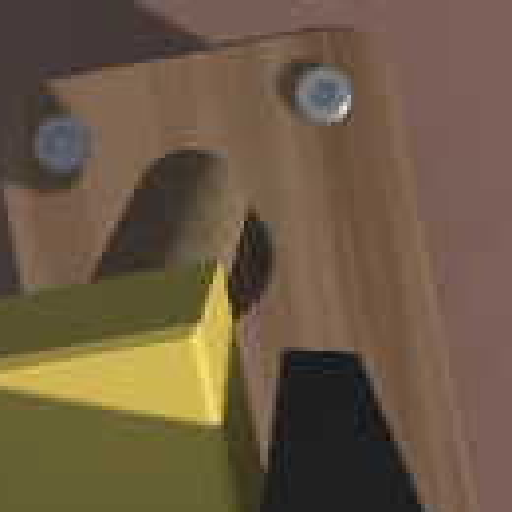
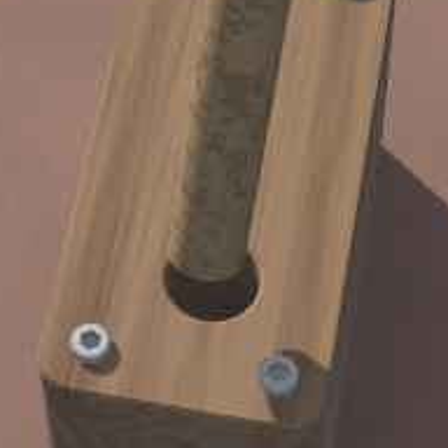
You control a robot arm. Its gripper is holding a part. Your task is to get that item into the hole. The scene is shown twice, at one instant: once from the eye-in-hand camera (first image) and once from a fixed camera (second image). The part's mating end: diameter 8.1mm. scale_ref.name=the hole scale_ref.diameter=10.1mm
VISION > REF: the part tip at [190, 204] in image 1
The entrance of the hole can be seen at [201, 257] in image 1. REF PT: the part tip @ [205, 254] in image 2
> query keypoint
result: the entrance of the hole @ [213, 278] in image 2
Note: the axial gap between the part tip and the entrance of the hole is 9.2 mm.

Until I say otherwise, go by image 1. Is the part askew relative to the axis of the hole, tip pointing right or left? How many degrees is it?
0 degrees
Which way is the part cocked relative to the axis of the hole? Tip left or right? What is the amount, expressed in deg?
0 degrees
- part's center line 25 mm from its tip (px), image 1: [161, 281]
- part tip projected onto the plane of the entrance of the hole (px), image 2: [206, 297]
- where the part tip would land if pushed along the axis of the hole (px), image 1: [199, 224]
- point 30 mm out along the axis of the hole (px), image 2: [212, 124]
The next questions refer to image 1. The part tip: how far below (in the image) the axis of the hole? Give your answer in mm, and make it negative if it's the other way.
-2.5
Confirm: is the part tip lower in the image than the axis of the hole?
no
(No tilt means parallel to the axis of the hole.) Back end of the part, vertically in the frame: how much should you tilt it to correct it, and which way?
20°, up
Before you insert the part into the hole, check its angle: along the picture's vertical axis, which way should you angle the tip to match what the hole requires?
Down
